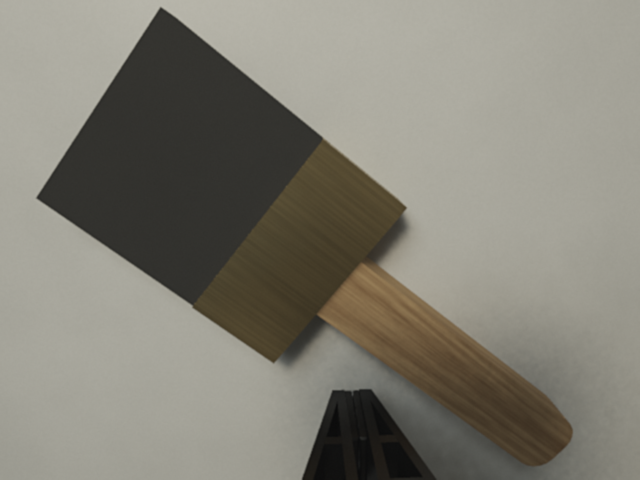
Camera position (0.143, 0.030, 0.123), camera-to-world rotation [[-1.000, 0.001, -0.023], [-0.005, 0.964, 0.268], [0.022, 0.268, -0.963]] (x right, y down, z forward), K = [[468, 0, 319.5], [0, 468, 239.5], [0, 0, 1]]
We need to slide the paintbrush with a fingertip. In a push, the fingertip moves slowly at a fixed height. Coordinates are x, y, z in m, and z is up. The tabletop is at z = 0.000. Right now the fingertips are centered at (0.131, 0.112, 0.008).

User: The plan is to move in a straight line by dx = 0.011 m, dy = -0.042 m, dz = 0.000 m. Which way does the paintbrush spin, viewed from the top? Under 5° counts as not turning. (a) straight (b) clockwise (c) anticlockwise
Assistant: a
